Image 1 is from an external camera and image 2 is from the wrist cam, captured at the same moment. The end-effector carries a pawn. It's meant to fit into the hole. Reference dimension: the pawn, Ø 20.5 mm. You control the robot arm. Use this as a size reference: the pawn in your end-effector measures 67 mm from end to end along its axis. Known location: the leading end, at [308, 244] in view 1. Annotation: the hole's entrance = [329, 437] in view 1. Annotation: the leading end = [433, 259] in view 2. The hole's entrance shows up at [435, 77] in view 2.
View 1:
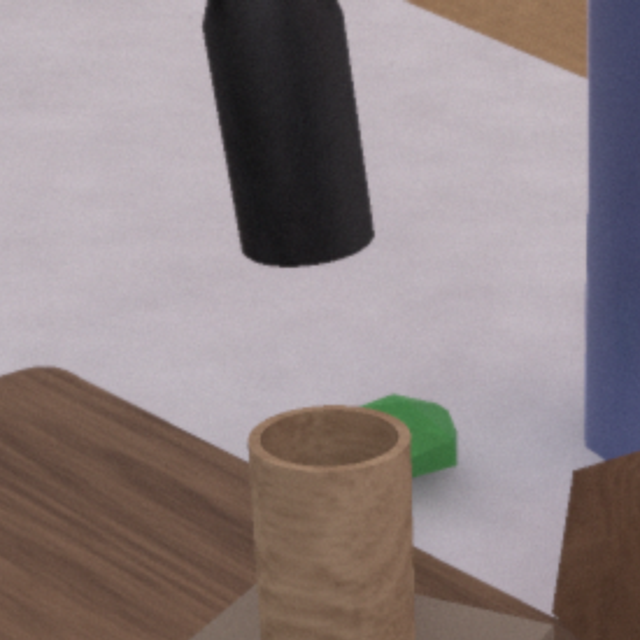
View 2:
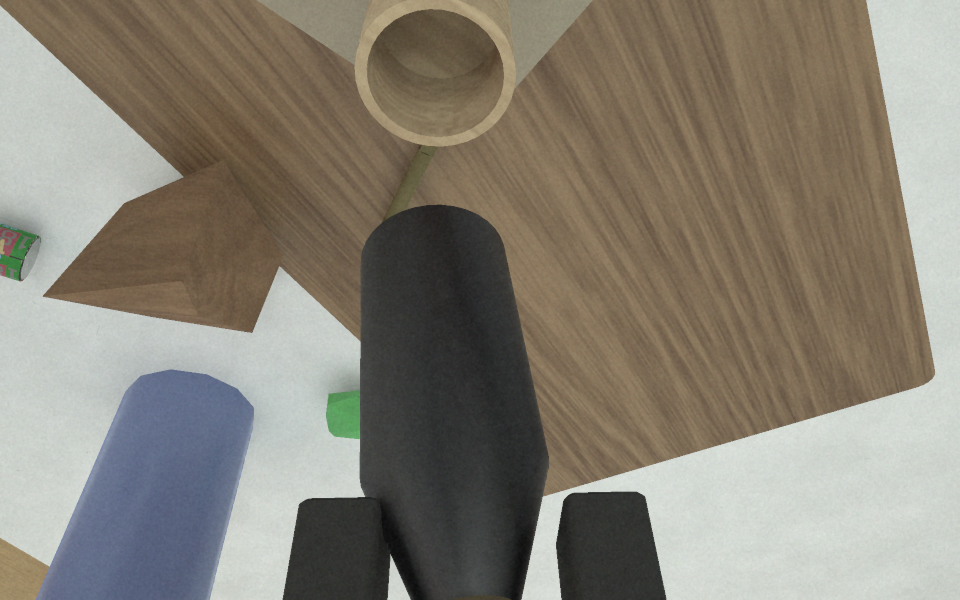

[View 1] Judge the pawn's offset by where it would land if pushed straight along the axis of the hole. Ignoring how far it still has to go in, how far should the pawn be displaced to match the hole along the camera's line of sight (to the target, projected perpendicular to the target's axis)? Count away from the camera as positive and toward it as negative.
-14.1 mm
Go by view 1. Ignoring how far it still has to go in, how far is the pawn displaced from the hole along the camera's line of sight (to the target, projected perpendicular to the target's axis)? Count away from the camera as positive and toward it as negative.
+14.1 mm
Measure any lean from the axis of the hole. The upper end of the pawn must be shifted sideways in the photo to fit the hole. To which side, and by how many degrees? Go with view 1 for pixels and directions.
Right, 6°
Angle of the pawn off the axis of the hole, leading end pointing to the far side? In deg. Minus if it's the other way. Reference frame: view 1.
1
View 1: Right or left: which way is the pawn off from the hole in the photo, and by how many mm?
Left, 1.9 mm
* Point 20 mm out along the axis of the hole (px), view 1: [324, 316]
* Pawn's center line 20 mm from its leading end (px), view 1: [288, 117]
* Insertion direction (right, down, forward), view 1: [-0.04, 0.89, 0.46]
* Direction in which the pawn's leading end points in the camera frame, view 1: [0.06, 0.87, 0.49]
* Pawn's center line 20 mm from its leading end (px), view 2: [444, 368]
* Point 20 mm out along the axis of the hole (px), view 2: [430, 149]
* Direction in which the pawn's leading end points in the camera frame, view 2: [-0.12, -0.71, 0.70]
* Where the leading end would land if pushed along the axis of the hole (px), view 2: [439, 155]
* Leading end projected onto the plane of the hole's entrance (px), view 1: [316, 401]
